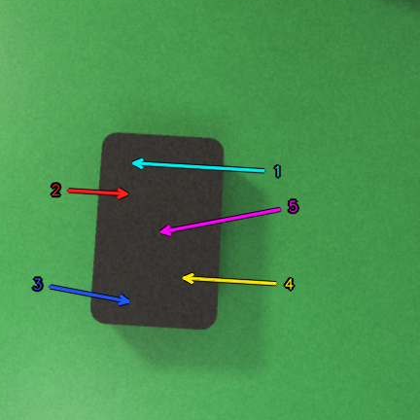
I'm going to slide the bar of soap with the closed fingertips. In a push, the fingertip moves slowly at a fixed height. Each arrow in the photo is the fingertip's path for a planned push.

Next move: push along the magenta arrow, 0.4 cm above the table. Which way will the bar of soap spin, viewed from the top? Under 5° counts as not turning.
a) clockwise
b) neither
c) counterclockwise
b
